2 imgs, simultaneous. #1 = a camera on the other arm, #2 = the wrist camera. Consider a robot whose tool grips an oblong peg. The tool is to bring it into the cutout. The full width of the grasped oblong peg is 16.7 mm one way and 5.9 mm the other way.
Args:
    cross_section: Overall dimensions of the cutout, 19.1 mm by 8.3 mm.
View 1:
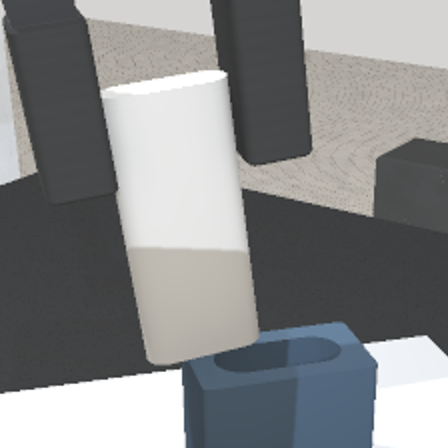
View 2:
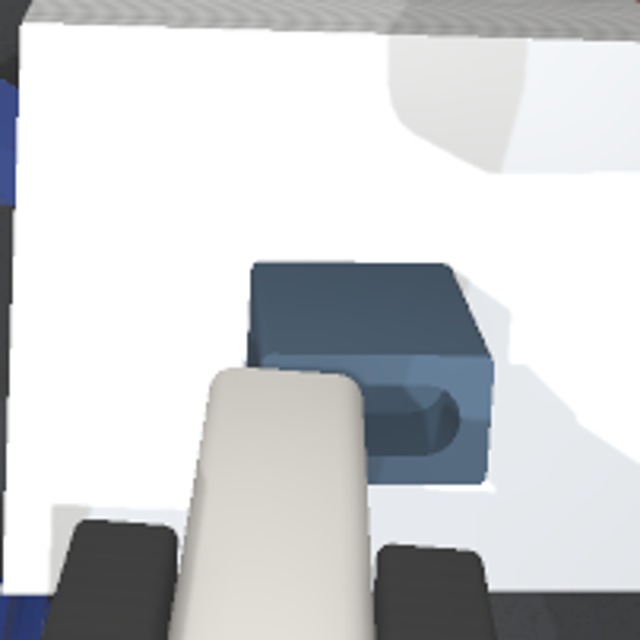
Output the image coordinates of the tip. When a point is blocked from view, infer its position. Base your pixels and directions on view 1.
(203, 345)
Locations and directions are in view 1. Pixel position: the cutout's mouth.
(277, 354)
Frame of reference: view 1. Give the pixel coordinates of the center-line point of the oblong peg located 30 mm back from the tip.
(171, 144)
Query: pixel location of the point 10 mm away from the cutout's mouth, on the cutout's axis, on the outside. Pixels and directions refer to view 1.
(278, 290)
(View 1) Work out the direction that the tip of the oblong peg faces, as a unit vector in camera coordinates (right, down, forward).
[0.09, 0.85, 0.52]
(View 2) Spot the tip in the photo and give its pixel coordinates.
(285, 396)
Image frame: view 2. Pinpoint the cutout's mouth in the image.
(375, 420)
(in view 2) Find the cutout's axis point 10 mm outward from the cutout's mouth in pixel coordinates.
(390, 482)
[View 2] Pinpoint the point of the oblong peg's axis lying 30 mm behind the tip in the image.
(273, 615)
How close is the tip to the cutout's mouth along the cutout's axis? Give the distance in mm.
1.1 mm
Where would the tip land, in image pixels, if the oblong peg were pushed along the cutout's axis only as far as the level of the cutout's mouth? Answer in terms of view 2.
(284, 390)
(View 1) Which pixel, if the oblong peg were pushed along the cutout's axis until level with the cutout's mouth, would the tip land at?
(203, 352)
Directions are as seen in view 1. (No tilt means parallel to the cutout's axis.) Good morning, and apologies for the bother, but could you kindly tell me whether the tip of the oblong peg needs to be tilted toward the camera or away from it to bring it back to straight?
Toward
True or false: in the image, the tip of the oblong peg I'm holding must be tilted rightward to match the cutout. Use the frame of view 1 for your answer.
False
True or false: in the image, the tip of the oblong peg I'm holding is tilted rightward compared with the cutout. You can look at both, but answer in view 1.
True
